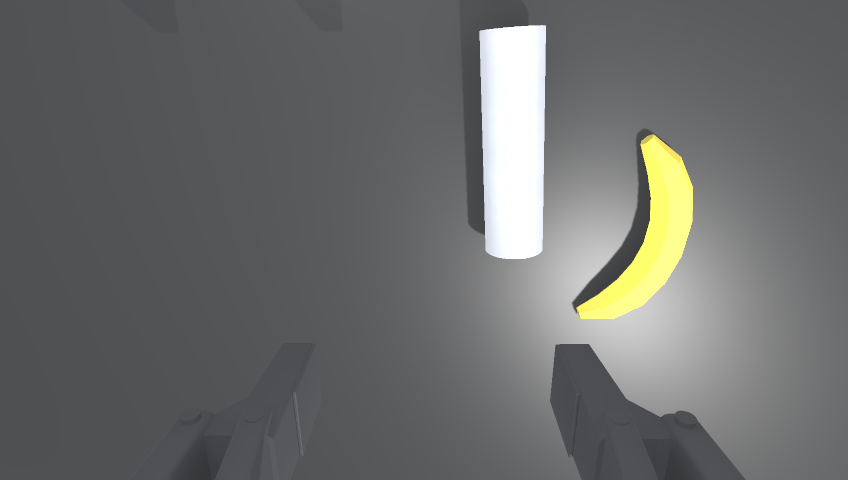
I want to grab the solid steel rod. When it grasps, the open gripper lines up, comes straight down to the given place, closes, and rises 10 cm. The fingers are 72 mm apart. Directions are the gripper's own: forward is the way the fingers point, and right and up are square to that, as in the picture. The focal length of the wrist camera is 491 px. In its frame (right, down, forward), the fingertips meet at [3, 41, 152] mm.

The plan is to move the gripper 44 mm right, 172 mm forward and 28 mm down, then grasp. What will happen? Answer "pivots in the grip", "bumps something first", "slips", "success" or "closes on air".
pivots in the grip

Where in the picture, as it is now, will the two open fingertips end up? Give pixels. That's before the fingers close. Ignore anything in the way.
[446, 252] and [556, 251]

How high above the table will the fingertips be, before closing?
14 mm

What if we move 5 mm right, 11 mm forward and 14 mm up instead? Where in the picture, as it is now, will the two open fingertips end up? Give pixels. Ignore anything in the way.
[338, 314] and [563, 314]

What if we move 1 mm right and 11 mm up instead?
[320, 340] and [560, 341]

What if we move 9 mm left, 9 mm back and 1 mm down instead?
[282, 394] and [528, 395]
